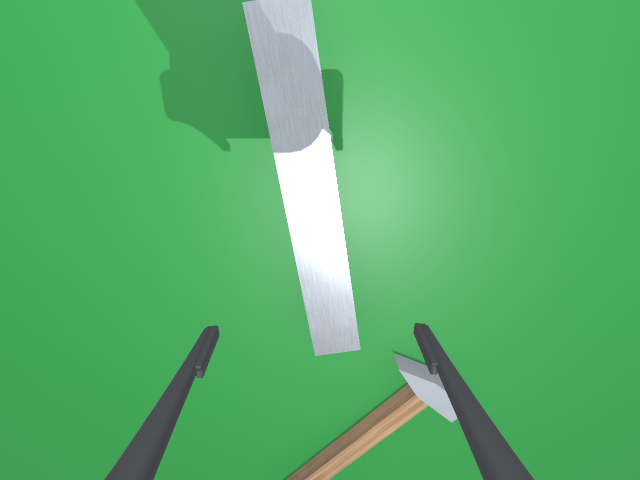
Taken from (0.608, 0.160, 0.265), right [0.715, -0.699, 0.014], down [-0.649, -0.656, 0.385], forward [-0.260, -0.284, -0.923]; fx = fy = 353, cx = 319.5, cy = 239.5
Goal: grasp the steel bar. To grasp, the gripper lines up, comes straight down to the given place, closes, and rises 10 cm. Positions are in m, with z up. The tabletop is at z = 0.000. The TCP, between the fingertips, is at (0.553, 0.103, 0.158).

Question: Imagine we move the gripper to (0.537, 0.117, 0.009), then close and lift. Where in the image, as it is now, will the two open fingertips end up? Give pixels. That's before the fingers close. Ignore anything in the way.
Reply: (241, 208) and (335, 207)

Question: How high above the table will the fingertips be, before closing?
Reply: 0.009 m

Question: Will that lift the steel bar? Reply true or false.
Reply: false
